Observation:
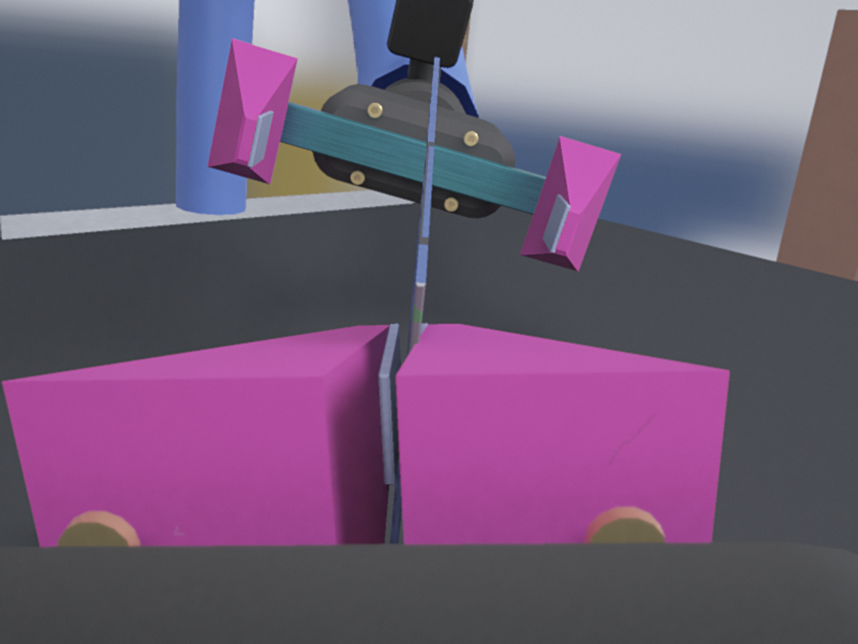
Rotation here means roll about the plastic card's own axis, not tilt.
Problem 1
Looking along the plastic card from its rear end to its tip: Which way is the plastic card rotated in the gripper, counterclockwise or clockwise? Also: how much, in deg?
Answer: 7° clockwise

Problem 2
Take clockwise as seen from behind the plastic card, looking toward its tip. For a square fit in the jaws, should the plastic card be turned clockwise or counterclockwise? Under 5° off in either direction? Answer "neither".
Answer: Counterclockwise

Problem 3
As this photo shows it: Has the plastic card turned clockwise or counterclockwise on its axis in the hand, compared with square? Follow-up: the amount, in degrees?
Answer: 7° clockwise

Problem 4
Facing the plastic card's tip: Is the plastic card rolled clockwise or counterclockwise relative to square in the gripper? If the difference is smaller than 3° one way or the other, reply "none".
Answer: Counterclockwise
